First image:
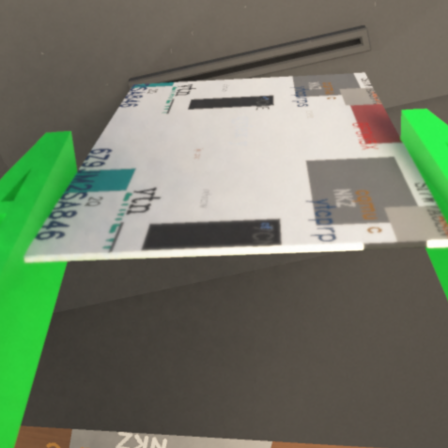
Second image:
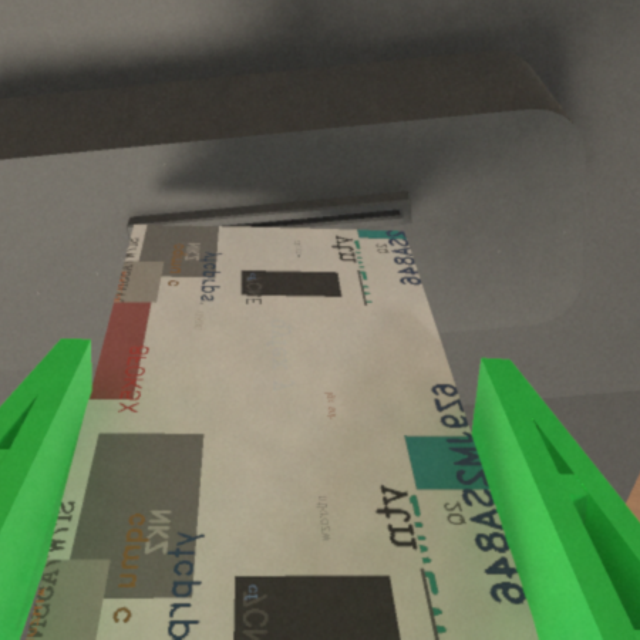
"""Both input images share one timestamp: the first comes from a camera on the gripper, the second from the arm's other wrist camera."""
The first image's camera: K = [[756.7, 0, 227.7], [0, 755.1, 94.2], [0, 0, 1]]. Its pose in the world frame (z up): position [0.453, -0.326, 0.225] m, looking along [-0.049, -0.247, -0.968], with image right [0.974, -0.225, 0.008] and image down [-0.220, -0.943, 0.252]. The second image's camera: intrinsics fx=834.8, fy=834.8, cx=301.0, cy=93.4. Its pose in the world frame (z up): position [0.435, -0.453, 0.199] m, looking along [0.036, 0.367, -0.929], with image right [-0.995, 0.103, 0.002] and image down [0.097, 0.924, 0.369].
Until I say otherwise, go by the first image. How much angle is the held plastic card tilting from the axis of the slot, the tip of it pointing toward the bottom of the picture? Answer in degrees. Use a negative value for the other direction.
-1
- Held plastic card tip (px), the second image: (270, 229)
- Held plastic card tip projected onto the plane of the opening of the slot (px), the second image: (271, 216)
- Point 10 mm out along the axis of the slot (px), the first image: (250, 76)
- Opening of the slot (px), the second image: (268, 225)
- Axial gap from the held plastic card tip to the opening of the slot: 4.9 mm
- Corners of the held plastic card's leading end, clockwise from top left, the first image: (139, 84), (358, 72), (358, 76), (139, 87)
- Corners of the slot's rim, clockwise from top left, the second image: (142, 234), (395, 210), (396, 216), (143, 240)
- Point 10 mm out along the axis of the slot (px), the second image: (267, 252)
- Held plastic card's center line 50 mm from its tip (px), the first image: (243, 153)

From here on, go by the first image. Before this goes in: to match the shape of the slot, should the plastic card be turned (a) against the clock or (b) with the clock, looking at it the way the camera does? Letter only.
a

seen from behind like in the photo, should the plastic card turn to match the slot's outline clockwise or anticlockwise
anticlockwise

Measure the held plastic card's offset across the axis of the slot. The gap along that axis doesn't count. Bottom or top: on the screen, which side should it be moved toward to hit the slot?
top

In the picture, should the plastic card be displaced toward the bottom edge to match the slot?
No
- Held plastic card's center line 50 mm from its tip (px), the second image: (277, 405)
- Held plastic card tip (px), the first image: (248, 80)
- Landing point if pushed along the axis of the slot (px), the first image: (247, 75)
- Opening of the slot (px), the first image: (248, 66)
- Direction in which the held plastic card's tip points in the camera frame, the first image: [0.04, -0.27, 0.96]
